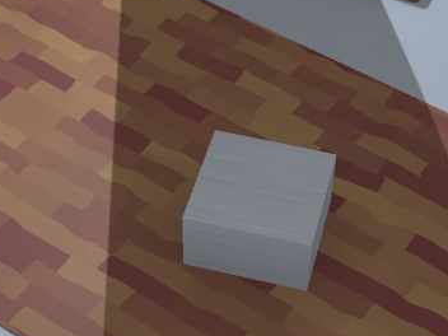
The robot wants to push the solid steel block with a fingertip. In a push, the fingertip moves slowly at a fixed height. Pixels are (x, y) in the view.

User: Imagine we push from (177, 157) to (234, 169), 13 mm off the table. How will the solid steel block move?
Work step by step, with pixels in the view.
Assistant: In the view, it goes mostly right.
The center of mass is at (260, 209). Projected to the push's height, it's at (259, 217).
The push's line passes above the center of mass.
Pushing right, above the center of mass, turns it clockwise.
Answer: It slides, and turns clockwise by about 20° (seen from above).
